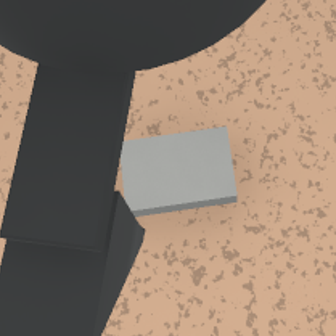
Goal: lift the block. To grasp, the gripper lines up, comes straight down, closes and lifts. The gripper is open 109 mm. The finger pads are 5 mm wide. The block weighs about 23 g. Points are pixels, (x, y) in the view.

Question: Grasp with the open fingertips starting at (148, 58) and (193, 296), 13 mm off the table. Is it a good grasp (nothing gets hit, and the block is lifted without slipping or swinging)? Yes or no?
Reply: Yes
